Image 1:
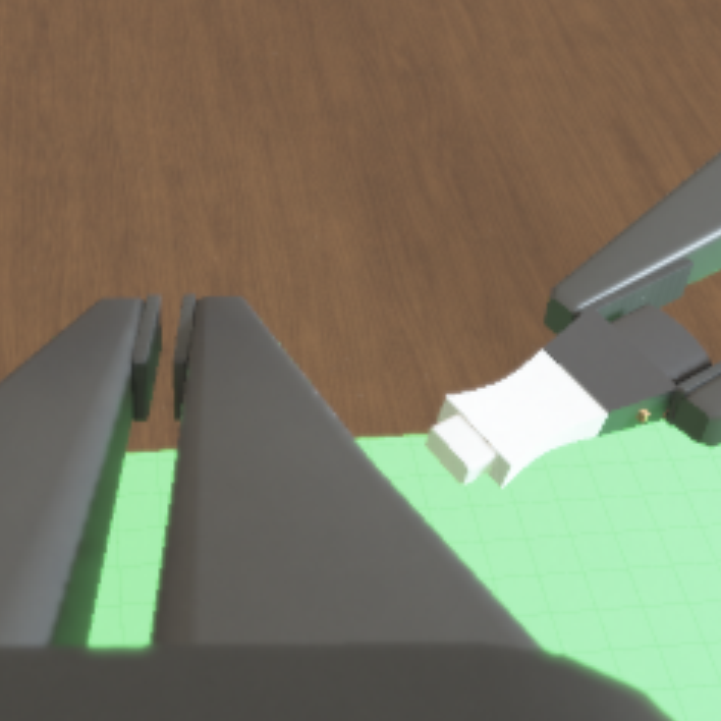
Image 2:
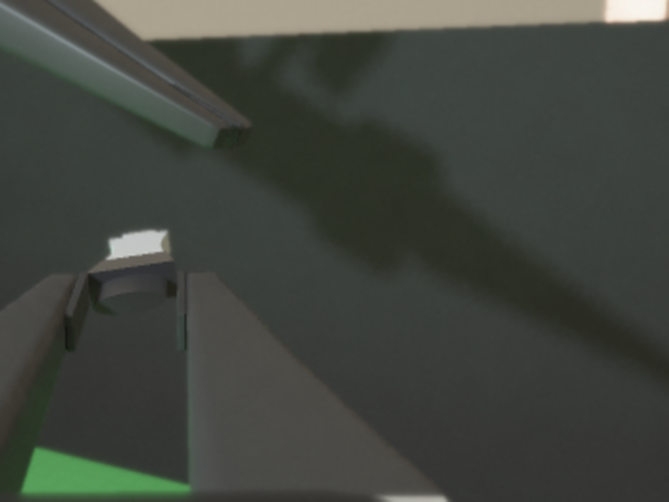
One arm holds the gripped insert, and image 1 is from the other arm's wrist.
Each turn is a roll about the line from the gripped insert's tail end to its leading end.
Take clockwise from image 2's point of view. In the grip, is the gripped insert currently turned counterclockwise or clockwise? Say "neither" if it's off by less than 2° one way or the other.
counterclockwise

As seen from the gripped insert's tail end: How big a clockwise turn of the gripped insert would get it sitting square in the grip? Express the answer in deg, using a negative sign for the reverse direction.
8
